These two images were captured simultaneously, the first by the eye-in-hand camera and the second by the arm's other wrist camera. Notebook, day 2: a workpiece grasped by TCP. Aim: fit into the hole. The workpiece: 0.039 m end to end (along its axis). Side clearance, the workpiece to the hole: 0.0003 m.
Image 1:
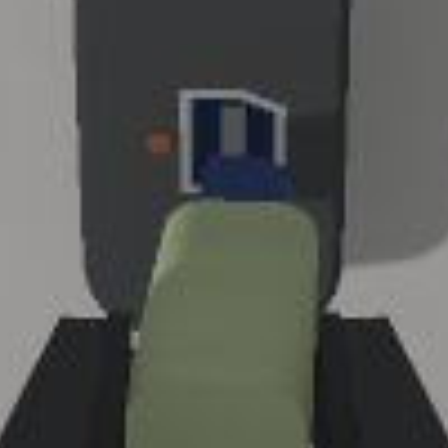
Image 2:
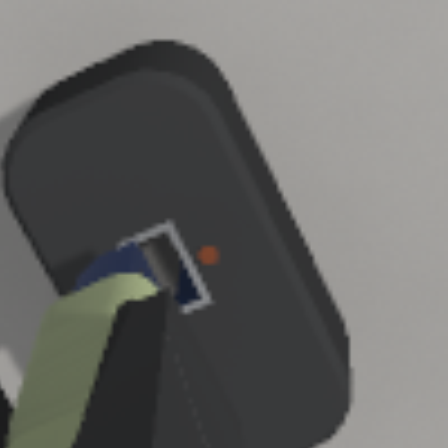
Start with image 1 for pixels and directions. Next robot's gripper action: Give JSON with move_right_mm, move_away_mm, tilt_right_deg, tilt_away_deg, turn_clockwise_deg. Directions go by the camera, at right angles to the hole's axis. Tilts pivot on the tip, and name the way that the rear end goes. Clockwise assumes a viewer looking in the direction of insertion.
{"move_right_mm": -1.6, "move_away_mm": -2.5, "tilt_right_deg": 3, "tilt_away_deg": 0, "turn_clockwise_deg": 0}
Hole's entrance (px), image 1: (232, 142)
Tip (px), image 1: (249, 196)
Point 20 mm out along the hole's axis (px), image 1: (228, 240)
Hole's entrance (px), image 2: (151, 278)
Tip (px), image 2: (121, 286)
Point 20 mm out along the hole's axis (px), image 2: (131, 362)
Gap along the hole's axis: 6.0 mm
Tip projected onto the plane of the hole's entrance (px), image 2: (128, 263)
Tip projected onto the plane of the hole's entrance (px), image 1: (249, 168)

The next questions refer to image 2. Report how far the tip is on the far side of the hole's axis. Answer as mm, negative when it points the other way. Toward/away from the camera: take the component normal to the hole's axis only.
-0.9

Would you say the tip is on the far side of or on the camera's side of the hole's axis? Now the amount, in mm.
Camera's side, 0.9 mm
